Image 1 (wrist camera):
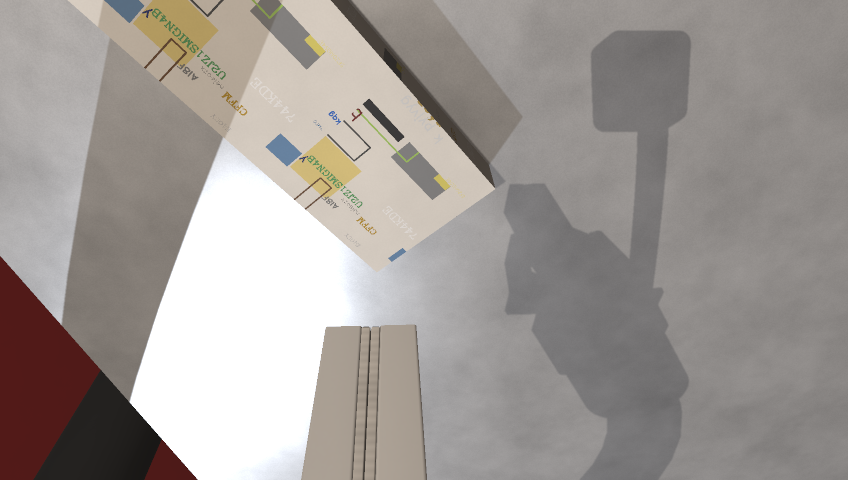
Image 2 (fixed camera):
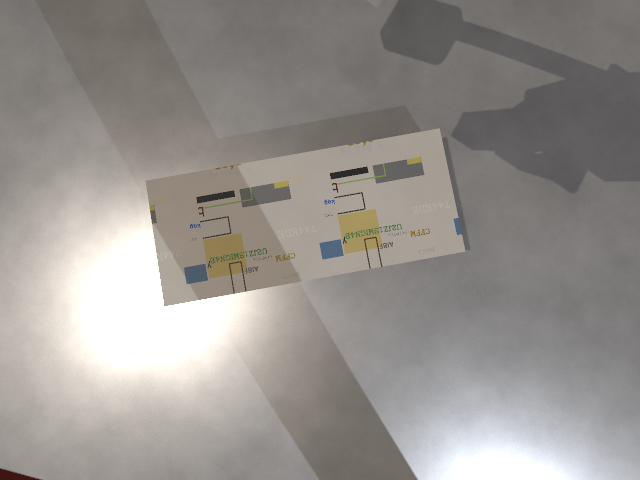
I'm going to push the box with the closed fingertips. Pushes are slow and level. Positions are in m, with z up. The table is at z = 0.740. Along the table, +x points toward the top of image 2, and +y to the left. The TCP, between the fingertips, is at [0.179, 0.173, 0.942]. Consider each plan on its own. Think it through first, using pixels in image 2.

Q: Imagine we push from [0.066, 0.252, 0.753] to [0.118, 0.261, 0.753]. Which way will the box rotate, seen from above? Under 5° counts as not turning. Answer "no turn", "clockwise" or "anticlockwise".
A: Center of mass: [305, 218]
Path: [223, 318] to [212, 245]
Looking along the push, its line passes 0.070 m left of the center of mass.
Pushing on the left turns it clockwise.
Answer: clockwise

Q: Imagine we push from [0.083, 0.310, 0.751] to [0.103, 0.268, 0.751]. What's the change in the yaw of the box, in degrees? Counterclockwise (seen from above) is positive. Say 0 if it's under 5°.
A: Center of mass: [305, 218]
Path: [144, 294] to [203, 266]
The line of the push goes through the center of mass.
That leaves almost no lever to turn it.
Answer: 0

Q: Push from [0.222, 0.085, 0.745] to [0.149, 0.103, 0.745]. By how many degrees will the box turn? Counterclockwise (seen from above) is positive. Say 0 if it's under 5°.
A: Center of mass: [305, 218]
Path: [446, 111] to [424, 206]
Looking along the push, its line passes 0.085 m left of the center of mass.
Pushing on the left turns it clockwise.
Answer: -18
